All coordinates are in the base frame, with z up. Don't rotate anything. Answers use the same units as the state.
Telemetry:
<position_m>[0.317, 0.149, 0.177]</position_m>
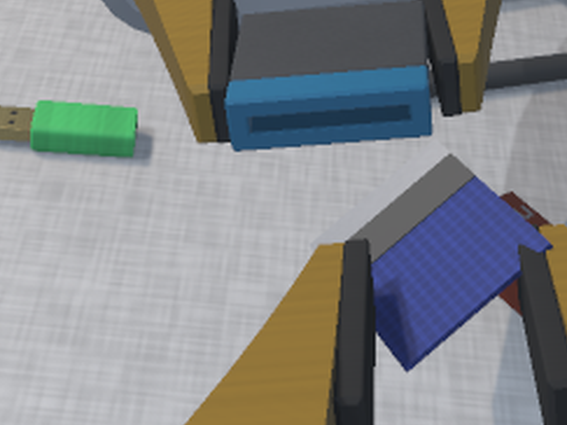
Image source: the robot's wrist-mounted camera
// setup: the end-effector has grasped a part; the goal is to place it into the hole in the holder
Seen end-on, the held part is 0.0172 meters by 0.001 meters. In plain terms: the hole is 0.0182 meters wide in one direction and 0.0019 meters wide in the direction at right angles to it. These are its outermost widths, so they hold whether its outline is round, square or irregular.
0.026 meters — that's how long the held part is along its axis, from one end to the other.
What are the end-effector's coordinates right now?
[0.317, 0.149, 0.177]
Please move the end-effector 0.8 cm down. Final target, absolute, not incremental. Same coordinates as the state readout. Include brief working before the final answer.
Now at [0.317, 0.149, 0.177]
Move by [0.000, 0.000, -0.008]
x: 0.317 + 0.000 = 0.317
y: 0.149 + 0.000 = 0.149
z: 0.177 - 0.008 = 0.169
=> [0.317, 0.149, 0.169]
